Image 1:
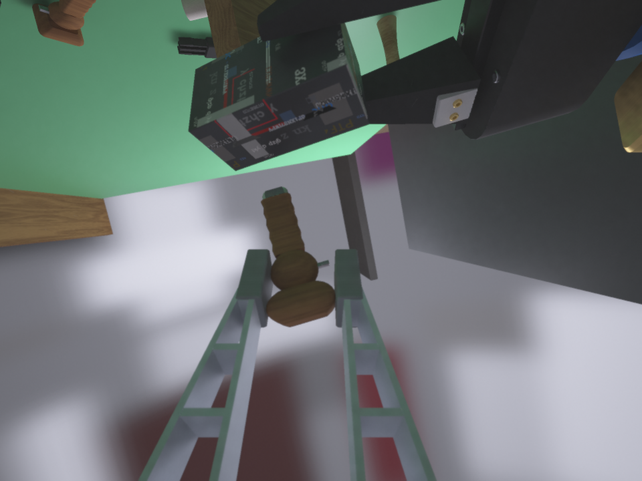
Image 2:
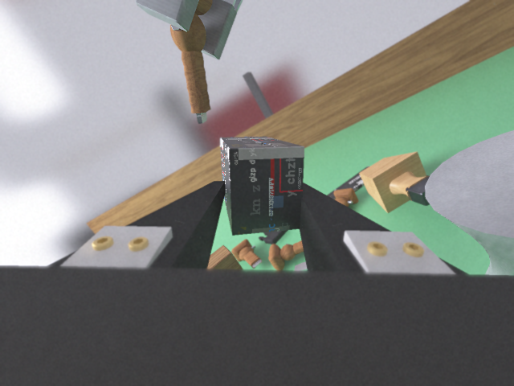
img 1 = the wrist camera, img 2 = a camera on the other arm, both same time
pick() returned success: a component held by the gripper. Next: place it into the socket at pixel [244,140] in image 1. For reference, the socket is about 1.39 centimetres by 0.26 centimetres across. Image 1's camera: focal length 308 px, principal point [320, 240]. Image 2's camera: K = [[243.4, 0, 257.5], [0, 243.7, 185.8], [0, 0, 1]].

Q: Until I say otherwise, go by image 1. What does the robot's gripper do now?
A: Swing the component's back end 11.2° left, pivoting on its leading end. Turn it 17.8° counterclockwise, as seen from its back end. Move the component 13 mm left and 21 mm closer to the camera. Then slide it straight in.
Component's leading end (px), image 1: [273, 189]
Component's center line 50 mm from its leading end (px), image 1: [299, 290]
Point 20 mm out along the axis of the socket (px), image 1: [243, 181]
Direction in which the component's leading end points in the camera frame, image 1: [-0.27, -0.89, 0.36]
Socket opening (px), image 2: [248, 138]
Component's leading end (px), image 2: [203, 121]
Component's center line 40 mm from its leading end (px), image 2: [189, 36]
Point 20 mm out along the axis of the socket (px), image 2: [248, 101]
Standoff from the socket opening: 9 mm
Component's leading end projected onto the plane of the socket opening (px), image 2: [204, 139]
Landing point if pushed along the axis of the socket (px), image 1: [273, 172]

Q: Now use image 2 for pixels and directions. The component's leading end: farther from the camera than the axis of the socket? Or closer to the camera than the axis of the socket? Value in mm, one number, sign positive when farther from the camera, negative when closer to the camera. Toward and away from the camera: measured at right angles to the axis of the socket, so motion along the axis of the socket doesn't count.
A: -1
